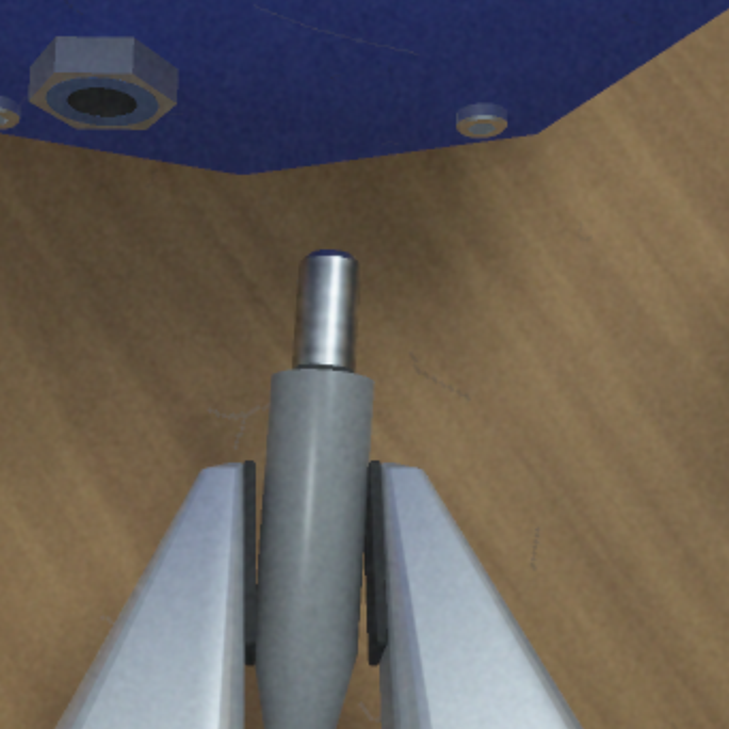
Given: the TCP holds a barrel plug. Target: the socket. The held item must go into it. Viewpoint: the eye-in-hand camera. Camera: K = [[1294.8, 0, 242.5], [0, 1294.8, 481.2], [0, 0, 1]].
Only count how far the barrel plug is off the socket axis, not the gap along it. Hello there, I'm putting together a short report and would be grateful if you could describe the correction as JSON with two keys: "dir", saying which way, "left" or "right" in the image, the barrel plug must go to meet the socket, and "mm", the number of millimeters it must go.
{"dir": "left", "mm": 20.7}

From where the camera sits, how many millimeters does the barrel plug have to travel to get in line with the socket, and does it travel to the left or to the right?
20.7 mm, to the left

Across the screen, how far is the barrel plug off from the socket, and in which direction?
20.7 mm to the right

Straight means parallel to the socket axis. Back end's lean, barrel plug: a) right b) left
b

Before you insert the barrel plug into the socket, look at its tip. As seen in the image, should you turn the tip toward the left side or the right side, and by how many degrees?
The left side, 2.3 degrees

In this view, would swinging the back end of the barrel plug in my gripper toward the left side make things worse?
Yes

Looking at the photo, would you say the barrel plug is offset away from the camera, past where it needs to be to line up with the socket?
No

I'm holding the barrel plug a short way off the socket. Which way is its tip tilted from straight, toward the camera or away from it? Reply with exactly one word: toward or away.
toward

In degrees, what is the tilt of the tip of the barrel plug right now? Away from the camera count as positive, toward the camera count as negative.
-1.8°

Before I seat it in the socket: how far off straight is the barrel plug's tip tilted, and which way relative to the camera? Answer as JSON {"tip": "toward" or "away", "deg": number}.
{"tip": "toward", "deg": 1.8}
